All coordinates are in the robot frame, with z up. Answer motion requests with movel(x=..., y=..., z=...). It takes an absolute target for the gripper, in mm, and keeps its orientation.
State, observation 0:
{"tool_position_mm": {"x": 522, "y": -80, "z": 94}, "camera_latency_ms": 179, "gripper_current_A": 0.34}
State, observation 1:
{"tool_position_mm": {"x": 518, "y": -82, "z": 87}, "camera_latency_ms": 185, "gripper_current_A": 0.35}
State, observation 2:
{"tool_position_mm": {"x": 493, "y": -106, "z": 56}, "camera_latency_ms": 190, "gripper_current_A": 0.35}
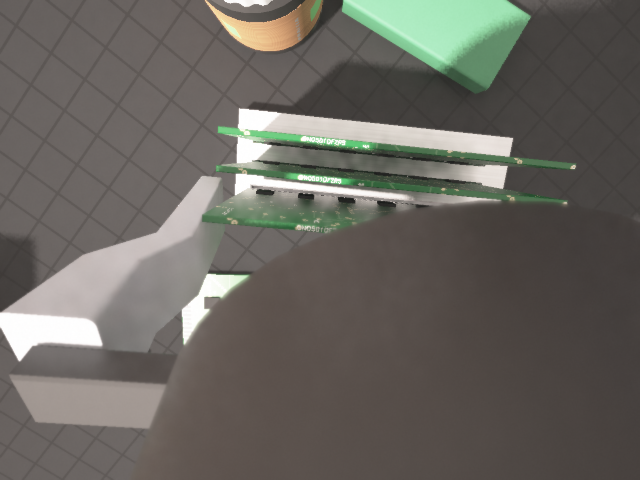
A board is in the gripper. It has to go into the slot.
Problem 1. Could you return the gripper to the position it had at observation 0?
movel(x=522, y=-80, z=94)
